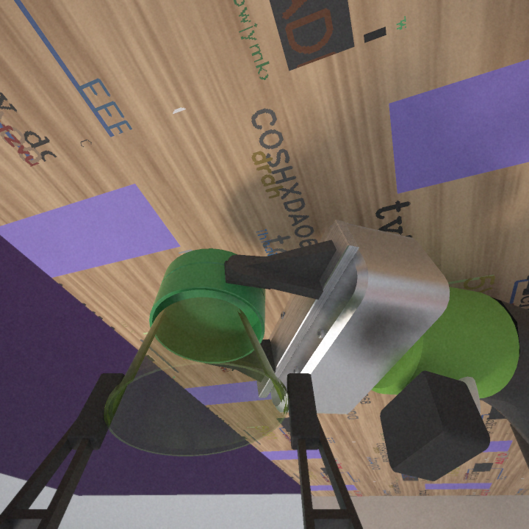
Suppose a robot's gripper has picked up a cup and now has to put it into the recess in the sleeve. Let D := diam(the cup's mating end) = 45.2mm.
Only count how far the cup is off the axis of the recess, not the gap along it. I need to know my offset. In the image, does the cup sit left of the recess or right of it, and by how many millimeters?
Left of it, 2.3 mm

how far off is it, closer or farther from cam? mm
closer, 9.2 mm

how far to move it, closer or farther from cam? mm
farther, 9.2 mm

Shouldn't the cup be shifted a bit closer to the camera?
No

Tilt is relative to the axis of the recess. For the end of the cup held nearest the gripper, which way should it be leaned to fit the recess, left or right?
left
